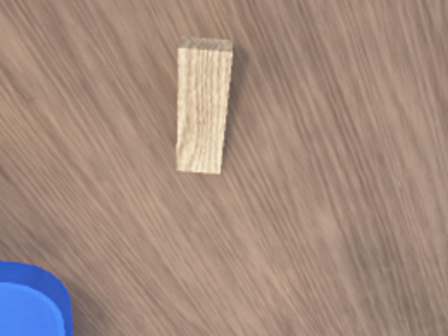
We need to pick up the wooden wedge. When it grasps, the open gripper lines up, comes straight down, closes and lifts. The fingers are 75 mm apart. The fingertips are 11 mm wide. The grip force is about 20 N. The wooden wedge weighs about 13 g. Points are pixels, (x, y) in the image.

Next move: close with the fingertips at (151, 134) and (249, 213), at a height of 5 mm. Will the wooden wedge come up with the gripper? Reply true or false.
false
